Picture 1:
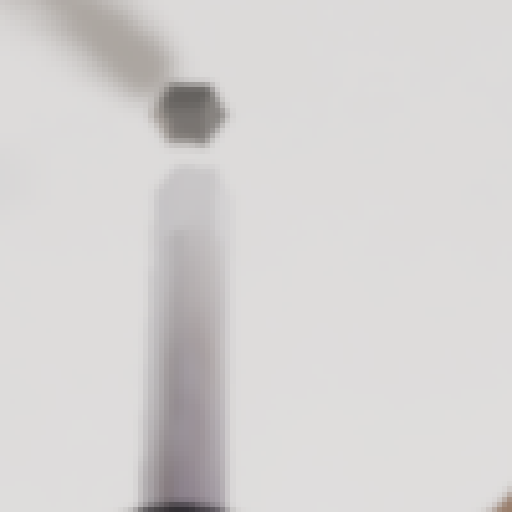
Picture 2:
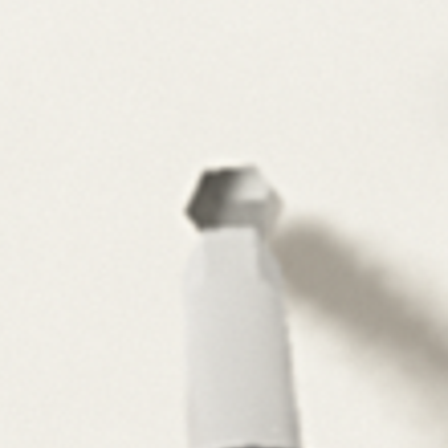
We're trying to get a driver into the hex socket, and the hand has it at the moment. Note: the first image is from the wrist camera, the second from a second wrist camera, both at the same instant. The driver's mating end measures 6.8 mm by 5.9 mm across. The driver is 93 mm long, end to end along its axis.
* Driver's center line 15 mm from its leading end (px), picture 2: (237, 351)
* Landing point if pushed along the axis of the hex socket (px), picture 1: (188, 125)
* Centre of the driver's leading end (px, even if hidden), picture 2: (230, 267)
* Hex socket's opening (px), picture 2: (234, 208)
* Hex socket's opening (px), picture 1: (189, 115)
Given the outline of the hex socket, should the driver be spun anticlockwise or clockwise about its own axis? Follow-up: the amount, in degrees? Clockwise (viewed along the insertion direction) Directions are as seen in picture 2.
3° anticlockwise
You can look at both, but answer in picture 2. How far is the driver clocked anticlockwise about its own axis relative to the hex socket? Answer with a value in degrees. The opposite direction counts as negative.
-3
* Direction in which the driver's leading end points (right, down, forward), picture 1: [0.09, -0.70, 0.71]
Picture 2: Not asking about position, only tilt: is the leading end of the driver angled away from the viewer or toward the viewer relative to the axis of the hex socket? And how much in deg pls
6° away
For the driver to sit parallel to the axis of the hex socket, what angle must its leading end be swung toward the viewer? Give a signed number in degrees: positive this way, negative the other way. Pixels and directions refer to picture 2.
+6
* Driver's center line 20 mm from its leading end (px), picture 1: (188, 339)
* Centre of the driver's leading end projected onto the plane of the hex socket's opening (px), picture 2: (233, 195)
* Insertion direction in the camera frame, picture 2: [0.00, -0.50, 0.86]
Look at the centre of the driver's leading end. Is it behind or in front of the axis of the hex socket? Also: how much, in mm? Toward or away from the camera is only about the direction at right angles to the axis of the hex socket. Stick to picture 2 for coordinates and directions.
1.0 mm in front
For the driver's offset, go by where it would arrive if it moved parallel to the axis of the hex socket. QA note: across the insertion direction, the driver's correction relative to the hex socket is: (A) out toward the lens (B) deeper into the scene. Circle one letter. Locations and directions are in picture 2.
B
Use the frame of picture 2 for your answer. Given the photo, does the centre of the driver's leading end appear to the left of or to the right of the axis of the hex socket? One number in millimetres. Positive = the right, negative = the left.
-0.1
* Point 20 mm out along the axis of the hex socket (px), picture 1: (198, 231)
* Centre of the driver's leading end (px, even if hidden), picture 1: (193, 190)
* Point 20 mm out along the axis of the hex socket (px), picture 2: (229, 337)
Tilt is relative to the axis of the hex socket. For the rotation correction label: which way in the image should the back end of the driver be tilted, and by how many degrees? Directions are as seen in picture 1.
Right, 4°
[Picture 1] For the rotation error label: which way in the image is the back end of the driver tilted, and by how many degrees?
Left, 4°
